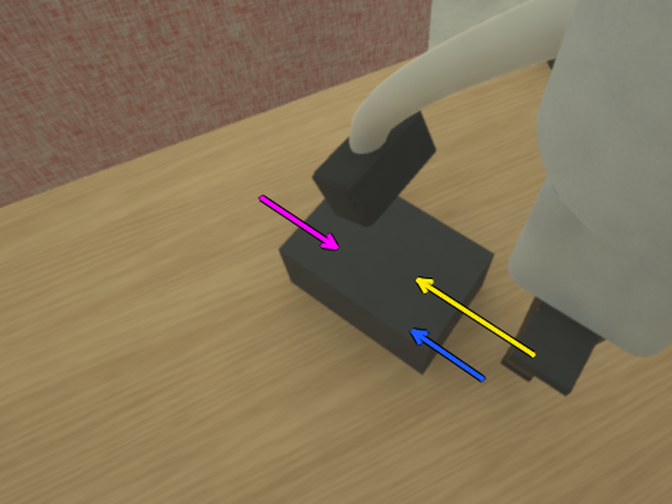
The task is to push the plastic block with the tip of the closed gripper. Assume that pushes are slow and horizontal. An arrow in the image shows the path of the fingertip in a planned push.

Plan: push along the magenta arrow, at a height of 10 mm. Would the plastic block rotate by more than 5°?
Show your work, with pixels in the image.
The push goes from [261, 198] to [335, 247].
In the image, it goes mostly right.
The center of mass is at [386, 268]. Projected to the push's height, it's at [386, 277].
The push's line passes through the center of mass.
Pushing right, through the center of mass, slides it with almost no turn.
Answer: No.
